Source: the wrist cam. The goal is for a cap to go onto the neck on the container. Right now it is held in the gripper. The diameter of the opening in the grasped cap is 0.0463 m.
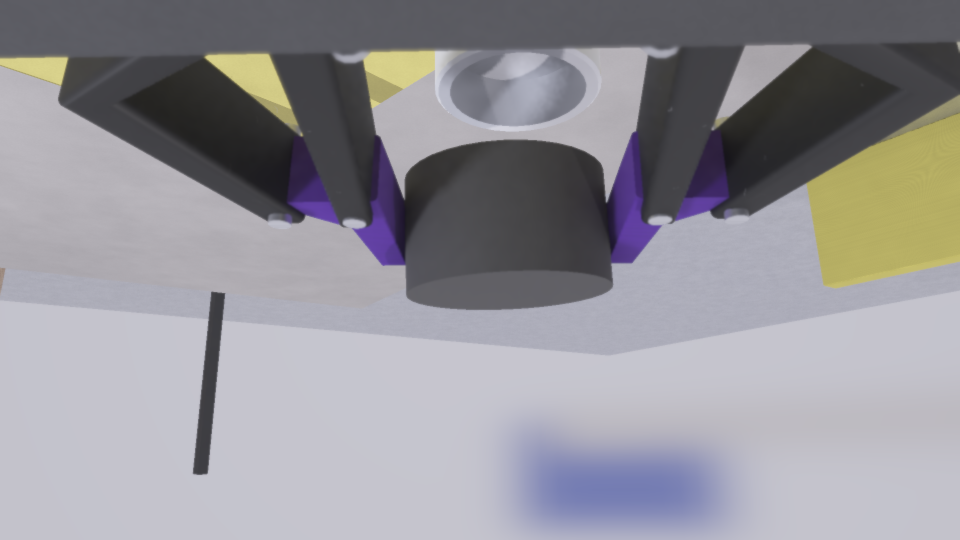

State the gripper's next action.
Tilt the cap's rear end 3° toward the viewer, pivoting on its leading end. Move the cap 4.5 mm to the right and 4.4 mm away from the viewer. Then guide it straight on.
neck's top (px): [517, 93]
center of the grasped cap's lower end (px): [503, 180]
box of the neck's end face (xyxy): [438, 45, 597, 131]
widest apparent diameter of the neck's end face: 159 px
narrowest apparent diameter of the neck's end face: 86 px
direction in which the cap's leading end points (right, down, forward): [-0.04, -0.97, 0.22]
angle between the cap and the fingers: 96°
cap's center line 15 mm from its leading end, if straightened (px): [505, 235]
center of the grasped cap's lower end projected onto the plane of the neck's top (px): [501, 85]
